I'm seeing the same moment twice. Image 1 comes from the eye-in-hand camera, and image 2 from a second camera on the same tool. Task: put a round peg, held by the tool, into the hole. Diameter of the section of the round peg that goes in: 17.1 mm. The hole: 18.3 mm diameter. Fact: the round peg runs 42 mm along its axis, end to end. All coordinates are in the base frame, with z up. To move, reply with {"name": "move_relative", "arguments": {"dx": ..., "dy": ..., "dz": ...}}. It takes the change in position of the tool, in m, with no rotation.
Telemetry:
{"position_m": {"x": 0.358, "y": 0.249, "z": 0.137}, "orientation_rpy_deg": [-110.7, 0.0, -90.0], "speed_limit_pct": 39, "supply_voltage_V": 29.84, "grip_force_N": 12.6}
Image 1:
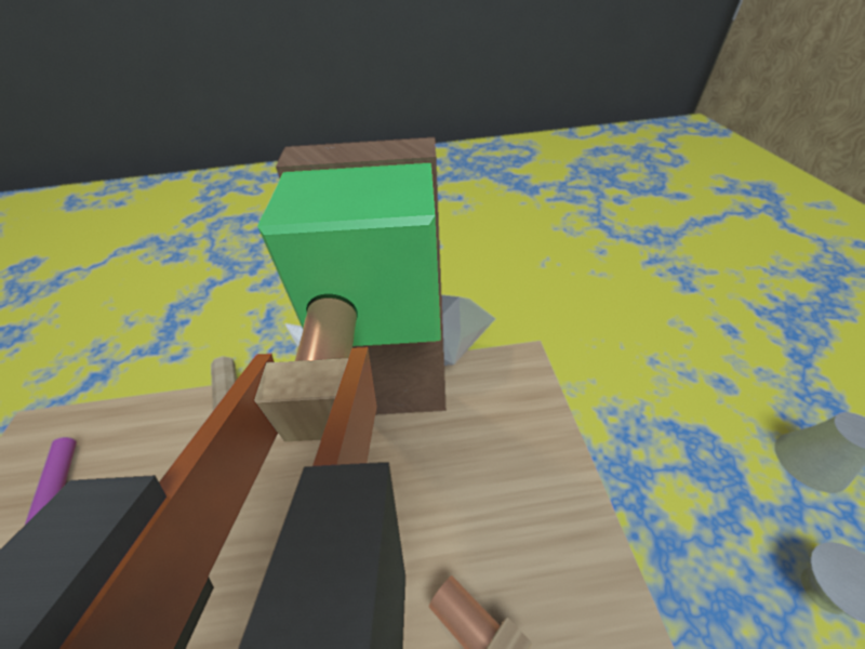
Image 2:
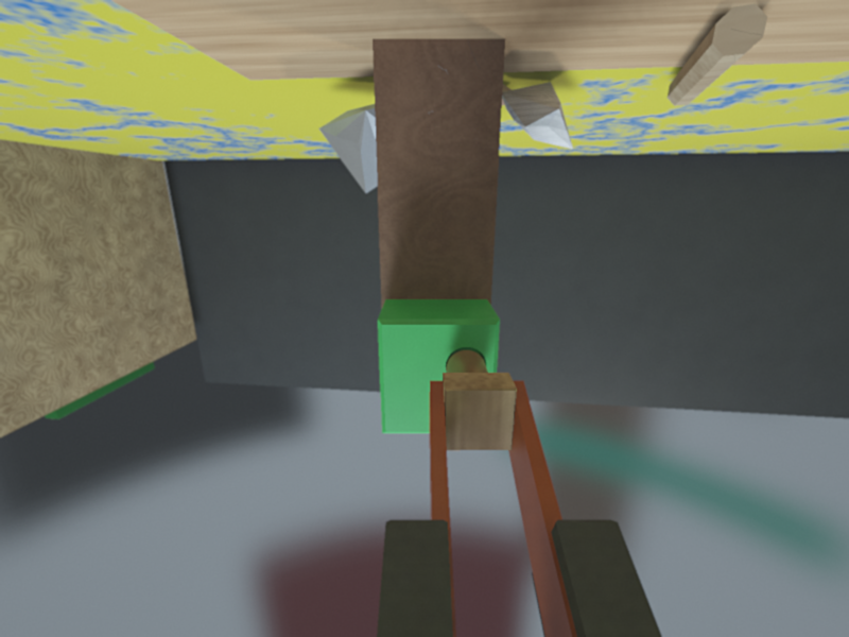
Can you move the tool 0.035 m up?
{"name": "move_relative", "arguments": {"dx": 0.000, "dy": 0.000, "dz": 0.035}}
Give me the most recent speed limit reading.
39%
